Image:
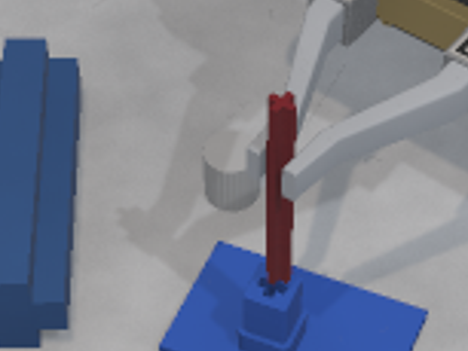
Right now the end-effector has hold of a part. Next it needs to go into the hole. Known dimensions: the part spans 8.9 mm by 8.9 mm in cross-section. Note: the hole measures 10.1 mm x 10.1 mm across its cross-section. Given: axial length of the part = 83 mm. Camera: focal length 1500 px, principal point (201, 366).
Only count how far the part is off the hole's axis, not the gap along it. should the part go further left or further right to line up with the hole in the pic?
further left
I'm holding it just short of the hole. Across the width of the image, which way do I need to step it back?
To the left.
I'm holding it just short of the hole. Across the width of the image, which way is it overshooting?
To the right.
